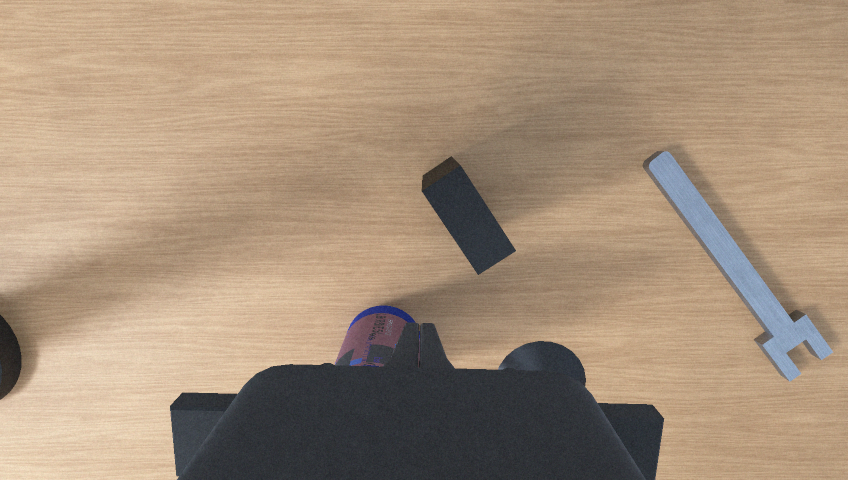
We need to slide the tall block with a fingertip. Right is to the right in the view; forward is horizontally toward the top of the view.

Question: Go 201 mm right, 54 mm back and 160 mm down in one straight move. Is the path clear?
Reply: Yes.
